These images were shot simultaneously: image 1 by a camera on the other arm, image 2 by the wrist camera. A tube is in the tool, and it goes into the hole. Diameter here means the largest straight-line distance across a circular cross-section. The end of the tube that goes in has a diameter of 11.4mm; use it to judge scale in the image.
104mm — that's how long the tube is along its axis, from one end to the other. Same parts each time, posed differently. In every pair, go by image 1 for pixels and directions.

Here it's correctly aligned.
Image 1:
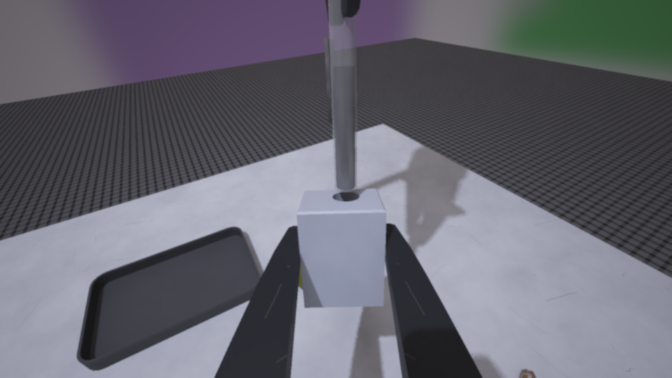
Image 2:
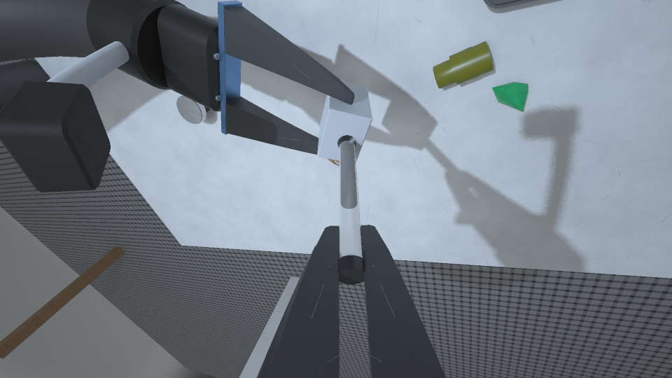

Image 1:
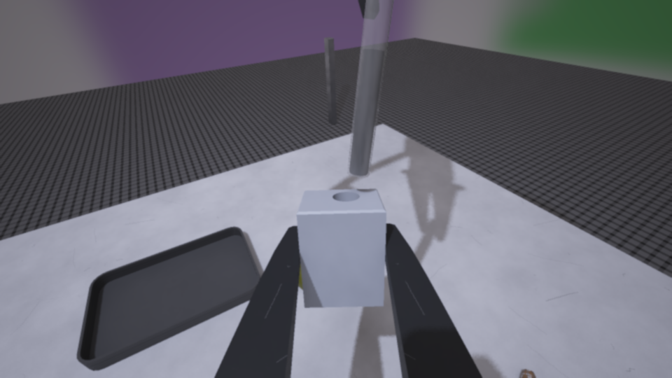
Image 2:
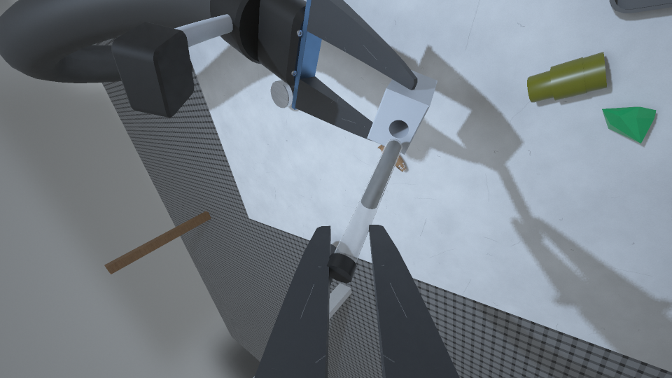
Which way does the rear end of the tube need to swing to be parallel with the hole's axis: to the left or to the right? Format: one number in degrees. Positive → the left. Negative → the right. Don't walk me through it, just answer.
7
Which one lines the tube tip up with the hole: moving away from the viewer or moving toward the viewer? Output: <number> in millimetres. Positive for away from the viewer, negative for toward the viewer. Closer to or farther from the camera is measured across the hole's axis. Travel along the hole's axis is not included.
-2
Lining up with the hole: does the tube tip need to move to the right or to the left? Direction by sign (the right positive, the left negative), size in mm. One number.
-6

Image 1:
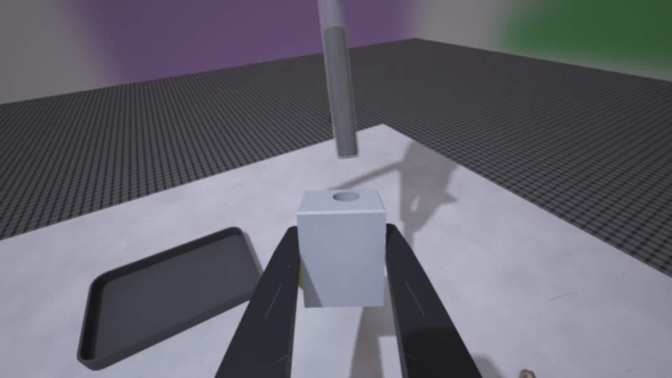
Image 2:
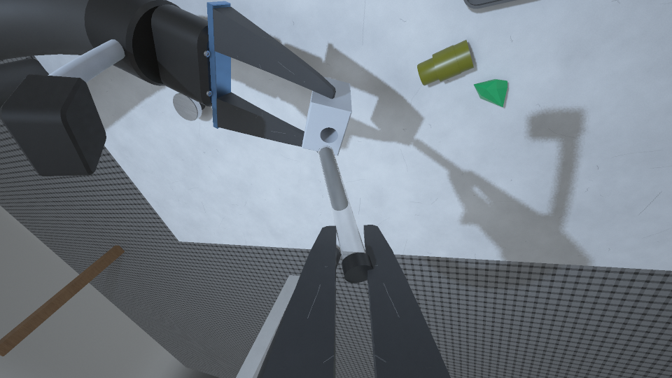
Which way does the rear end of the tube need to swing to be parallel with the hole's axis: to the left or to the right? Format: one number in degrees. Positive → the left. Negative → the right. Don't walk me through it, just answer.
-5
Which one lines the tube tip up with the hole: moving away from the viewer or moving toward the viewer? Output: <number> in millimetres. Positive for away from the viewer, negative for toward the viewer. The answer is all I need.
2
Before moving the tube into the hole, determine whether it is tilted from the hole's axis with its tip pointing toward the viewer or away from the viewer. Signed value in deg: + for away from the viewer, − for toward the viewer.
-10
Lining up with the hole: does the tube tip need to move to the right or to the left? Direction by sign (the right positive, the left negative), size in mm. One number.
-1
